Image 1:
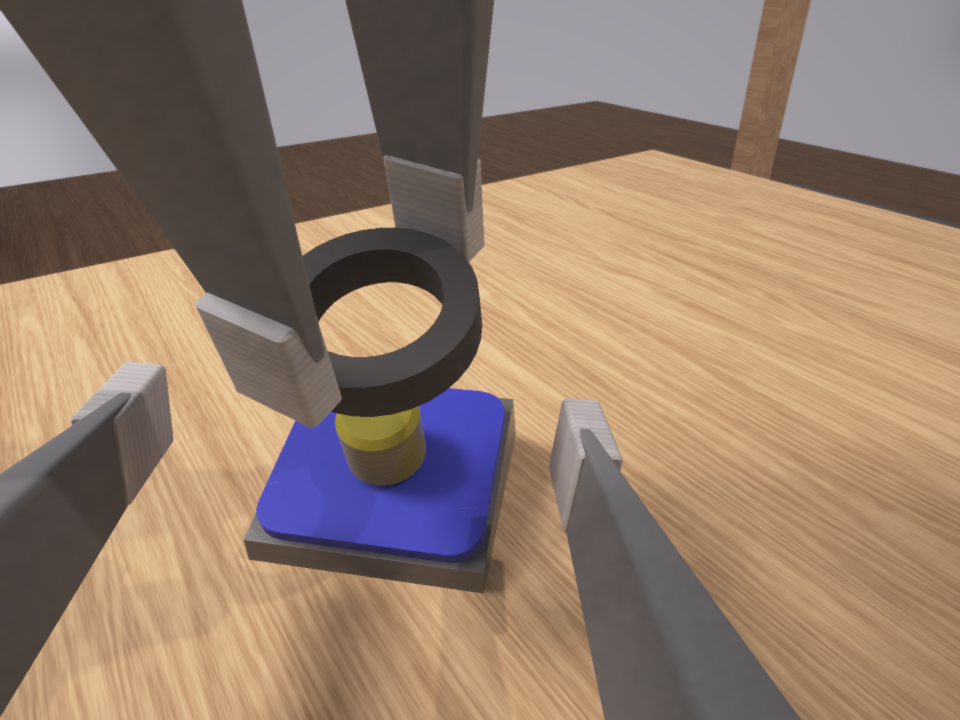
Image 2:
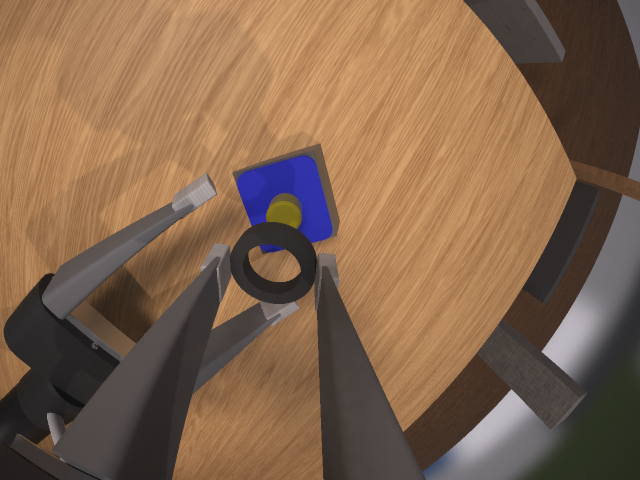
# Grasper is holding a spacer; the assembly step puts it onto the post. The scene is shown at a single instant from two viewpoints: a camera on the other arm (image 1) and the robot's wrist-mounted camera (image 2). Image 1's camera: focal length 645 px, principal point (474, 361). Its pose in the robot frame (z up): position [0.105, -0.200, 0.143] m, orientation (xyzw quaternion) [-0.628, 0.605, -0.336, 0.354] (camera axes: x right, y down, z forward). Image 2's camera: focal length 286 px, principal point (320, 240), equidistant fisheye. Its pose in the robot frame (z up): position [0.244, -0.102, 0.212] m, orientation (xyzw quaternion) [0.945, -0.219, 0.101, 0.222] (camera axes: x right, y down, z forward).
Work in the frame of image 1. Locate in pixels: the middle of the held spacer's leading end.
(381, 331)
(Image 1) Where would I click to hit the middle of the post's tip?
(376, 411)
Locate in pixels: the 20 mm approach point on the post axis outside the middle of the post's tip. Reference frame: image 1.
(363, 361)
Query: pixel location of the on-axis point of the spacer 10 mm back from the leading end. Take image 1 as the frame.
(372, 301)
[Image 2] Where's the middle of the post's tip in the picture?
(283, 219)
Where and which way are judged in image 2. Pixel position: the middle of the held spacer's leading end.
(275, 259)
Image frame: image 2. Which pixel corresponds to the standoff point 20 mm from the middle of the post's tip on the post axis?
(280, 232)
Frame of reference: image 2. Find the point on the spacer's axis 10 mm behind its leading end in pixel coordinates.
(271, 269)
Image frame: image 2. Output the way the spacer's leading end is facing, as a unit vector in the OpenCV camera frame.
[0.07, -0.47, 0.88]
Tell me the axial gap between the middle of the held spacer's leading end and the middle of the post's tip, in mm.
35.3 mm
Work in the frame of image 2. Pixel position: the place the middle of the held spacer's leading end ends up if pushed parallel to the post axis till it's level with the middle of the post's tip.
(280, 232)
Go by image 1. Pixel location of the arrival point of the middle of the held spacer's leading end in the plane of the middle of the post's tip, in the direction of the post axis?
(402, 427)
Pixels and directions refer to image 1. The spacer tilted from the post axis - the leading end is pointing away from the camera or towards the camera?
Away
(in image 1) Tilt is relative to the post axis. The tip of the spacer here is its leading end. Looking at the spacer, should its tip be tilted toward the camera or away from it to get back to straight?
toward
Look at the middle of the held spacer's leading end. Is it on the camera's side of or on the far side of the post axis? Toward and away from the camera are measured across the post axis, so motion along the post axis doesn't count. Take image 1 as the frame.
Camera's side
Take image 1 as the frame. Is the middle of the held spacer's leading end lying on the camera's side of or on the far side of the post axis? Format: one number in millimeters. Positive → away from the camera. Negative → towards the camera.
-7.6
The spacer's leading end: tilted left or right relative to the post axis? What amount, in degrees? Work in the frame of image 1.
Right, 3°
